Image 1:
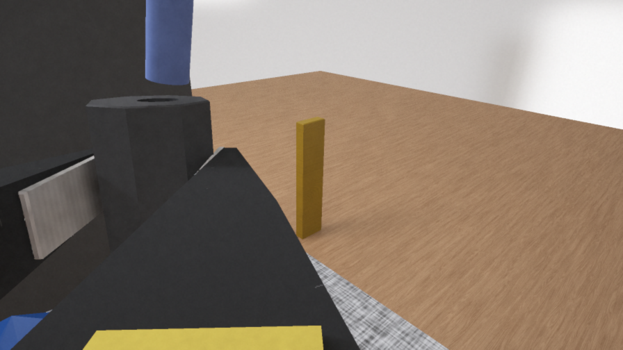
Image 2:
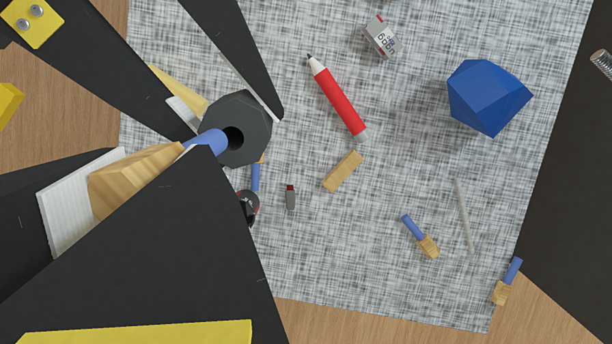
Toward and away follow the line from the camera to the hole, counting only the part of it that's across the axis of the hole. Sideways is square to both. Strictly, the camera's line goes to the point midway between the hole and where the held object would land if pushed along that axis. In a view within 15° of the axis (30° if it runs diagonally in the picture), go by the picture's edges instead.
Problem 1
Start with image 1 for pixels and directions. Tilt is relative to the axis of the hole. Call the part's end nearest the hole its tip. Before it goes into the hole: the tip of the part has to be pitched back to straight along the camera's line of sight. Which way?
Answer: Toward the lens
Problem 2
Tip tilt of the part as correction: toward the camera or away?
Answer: As correction, the tip should be tilted 10° toward the camera.
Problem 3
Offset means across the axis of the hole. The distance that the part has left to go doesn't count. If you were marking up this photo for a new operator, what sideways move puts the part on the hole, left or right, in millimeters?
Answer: Left, 3 mm
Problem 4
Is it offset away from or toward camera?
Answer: Toward
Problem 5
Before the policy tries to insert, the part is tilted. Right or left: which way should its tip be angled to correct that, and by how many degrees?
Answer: Right, 7 degrees
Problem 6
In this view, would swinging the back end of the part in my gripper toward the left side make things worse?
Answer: No
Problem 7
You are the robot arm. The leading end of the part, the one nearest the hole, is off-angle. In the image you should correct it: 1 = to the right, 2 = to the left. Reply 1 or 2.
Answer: 1
